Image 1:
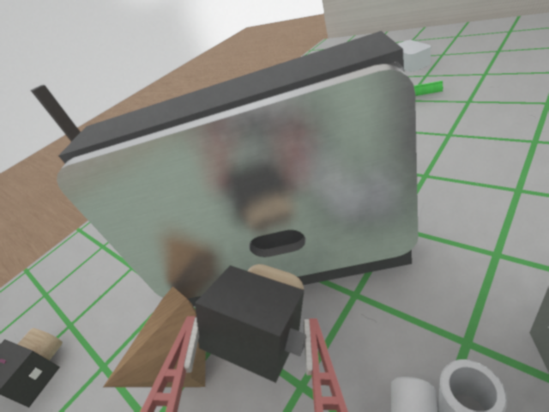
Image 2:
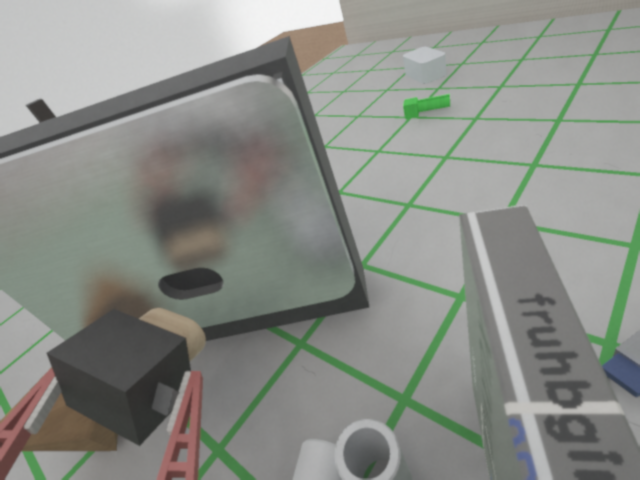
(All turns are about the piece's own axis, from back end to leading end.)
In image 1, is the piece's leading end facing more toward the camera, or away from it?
away
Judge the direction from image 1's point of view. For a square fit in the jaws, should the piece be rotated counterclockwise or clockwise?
counterclockwise
